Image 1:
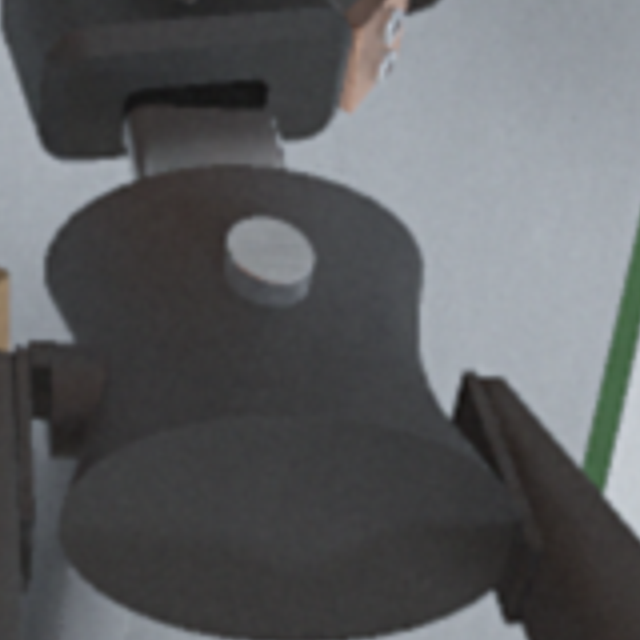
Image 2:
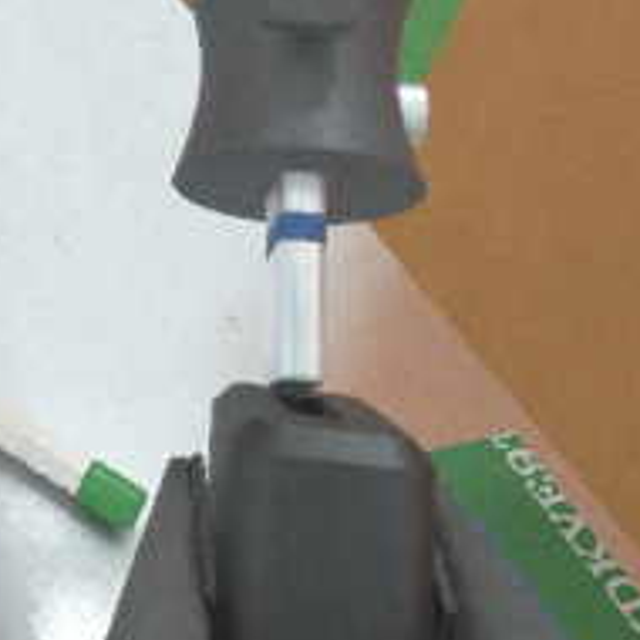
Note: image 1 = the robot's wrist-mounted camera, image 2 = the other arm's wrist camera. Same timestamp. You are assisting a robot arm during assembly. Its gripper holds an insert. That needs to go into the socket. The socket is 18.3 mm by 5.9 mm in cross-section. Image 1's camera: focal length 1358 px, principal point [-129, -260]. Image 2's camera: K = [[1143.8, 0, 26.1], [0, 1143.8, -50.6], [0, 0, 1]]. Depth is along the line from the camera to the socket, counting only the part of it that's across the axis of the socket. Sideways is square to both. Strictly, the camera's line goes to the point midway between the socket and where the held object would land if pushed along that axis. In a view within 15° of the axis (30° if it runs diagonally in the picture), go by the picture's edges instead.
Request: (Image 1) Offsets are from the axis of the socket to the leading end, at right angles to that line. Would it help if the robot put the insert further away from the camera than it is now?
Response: No

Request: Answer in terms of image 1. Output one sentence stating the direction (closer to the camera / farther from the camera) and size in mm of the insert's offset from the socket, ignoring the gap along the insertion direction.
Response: The insert is 1.6 mm farther from the camera.

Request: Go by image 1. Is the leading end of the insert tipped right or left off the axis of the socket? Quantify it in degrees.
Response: 10.2 degrees right

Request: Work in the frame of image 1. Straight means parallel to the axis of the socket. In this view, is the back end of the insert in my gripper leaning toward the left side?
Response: Yes

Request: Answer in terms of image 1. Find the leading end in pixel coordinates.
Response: [199, 124]

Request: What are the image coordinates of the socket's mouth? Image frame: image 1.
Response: [195, 103]

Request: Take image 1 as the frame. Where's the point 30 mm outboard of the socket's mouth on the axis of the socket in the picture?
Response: [296, 300]

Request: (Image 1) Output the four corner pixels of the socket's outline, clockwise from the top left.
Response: [124, 90], [271, 77], [265, 115], [120, 129]

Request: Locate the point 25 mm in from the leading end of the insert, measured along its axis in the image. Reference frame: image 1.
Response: [234, 290]

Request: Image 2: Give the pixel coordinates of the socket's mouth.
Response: [306, 405]

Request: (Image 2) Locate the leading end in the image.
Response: [292, 386]

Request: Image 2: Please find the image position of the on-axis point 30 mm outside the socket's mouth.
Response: [317, 143]

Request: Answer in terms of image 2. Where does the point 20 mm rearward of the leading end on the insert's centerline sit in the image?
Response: [294, 214]

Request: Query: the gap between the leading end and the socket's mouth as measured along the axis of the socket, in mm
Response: 1.8

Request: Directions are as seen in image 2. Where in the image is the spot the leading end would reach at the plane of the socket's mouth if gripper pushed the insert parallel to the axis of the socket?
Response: [291, 403]

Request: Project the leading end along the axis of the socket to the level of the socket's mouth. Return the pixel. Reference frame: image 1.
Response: [194, 114]
